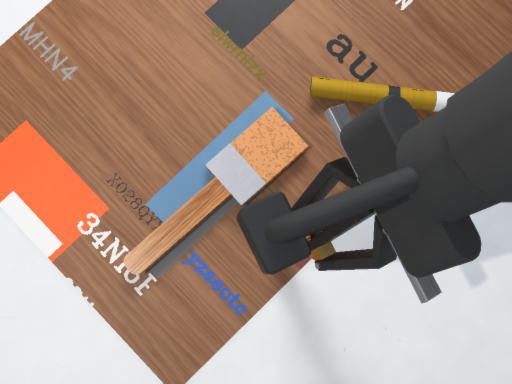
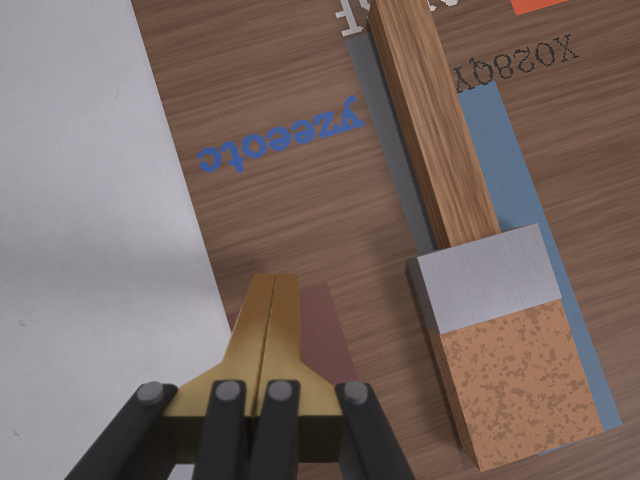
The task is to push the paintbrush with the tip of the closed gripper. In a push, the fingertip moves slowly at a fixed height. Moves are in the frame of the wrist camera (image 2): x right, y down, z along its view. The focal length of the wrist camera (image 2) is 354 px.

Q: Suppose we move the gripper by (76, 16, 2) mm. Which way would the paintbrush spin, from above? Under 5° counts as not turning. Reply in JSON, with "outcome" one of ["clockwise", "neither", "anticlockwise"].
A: {"outcome": "anticlockwise"}

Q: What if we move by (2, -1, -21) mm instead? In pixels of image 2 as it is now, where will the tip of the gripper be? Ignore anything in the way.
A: (273, 302)

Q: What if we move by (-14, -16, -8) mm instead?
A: (227, 244)
